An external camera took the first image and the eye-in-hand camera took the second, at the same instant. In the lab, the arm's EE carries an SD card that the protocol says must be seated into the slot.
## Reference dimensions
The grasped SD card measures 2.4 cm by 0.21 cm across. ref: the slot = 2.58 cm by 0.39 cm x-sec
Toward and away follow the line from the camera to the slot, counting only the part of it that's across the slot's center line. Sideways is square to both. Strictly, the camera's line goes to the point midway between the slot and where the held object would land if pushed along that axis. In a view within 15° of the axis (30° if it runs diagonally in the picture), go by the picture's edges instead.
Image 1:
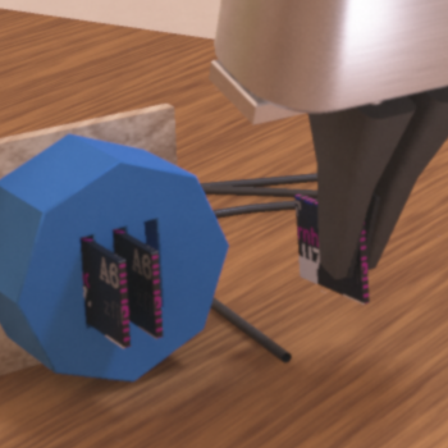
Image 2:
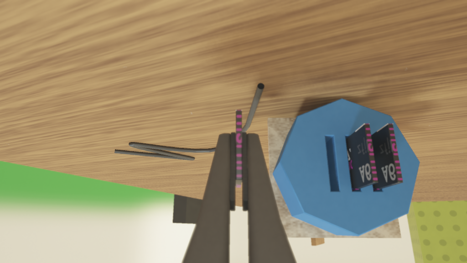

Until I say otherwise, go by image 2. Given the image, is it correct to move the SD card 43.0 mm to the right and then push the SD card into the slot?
Not yet. Swing the SD card's tail end 3° toward the top of the picture, pivoting on its leading end. Then make that move, and guide it straight in.
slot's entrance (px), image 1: (153, 265)
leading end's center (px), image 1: (300, 235)
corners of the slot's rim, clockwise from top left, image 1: (144, 222), (157, 219), (162, 307), (150, 311)
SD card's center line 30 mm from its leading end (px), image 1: (360, 260)
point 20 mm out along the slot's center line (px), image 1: (190, 287)
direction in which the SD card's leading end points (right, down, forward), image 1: [-0.60, -0.15, 0.78]
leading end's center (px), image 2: (238, 159)
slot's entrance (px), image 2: (332, 162)
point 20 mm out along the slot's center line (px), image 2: (347, 151)
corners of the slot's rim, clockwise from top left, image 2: (325, 135), (333, 135), (339, 191), (330, 191)
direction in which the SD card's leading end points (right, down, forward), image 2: [0.01, 0.26, 0.97]
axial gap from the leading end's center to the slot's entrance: 6.5 mm
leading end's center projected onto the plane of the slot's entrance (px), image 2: (238, 162)
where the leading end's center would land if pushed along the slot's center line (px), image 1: (287, 228)

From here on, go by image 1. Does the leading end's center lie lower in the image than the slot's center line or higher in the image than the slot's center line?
higher

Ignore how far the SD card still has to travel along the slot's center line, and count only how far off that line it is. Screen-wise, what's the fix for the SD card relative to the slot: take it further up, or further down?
Take it further down on the screen.
